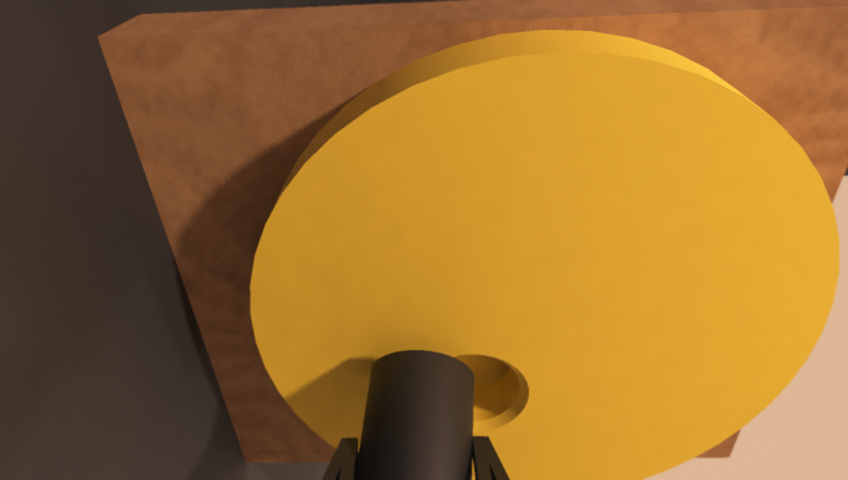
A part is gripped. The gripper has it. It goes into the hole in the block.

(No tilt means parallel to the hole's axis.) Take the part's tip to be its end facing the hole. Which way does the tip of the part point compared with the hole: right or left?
Right

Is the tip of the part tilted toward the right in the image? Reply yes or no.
yes

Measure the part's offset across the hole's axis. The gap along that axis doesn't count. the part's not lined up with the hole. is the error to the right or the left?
to the left

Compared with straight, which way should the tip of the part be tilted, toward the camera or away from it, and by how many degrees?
Away from the camera, 15°

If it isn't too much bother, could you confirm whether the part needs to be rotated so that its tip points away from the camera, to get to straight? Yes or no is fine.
Yes

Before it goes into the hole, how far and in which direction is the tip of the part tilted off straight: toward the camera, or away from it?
15° toward the camera

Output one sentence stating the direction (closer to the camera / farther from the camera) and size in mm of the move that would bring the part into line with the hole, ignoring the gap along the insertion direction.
Move it 10.9 mm farther from the camera.
